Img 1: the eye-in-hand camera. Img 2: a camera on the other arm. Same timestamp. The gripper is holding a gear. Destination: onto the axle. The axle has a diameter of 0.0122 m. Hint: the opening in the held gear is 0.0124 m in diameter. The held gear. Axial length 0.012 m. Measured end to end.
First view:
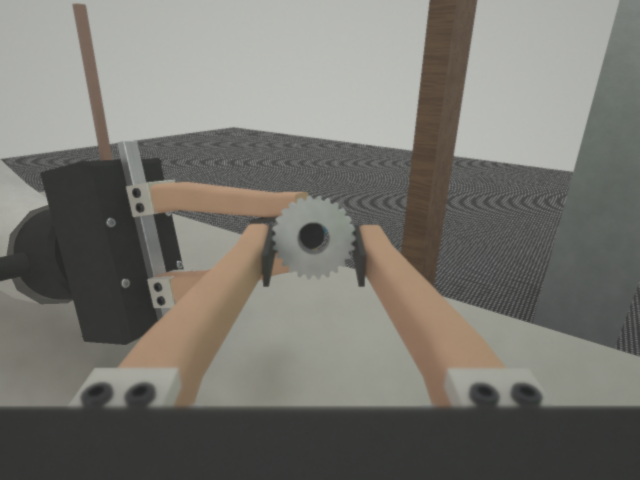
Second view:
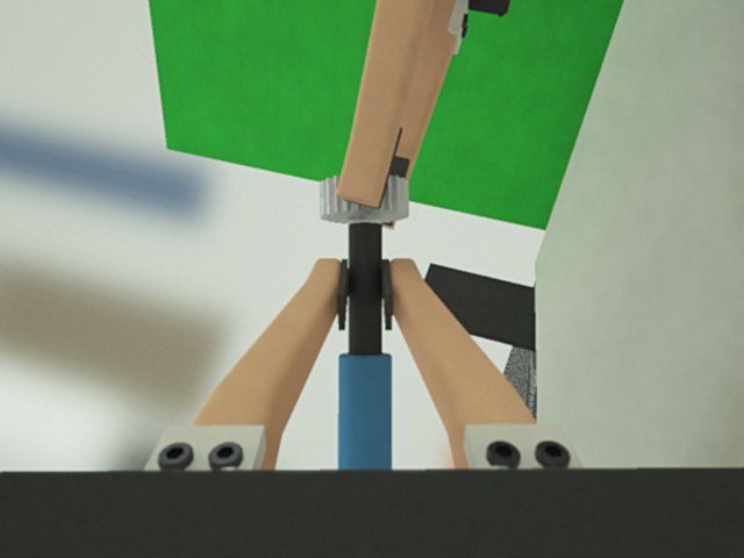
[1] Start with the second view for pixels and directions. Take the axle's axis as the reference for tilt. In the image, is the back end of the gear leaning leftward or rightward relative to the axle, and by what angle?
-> Leftward, 2°

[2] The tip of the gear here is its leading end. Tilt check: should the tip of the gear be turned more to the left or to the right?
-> left

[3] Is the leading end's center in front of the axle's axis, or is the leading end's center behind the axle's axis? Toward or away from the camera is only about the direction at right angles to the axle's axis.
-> behind

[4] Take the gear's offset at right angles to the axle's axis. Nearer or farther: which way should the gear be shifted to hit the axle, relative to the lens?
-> Nearer

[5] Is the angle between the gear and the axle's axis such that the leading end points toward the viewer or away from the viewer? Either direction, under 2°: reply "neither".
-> neither

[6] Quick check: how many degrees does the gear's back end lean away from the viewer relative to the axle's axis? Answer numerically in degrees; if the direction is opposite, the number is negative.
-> -1

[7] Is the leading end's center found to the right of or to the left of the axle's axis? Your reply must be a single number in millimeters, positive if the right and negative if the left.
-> 0
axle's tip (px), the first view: [310, 235]
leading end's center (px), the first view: [314, 234]
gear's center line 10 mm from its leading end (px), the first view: [313, 237]
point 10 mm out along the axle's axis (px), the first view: [309, 238]
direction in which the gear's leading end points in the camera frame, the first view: [0.01, -0.12, 0.99]
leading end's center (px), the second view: [364, 217]
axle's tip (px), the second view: [365, 225]
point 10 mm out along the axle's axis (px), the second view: [365, 197]
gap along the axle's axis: 3 mm
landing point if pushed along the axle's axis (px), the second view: [364, 226]
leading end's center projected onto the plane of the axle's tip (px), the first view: [314, 234]
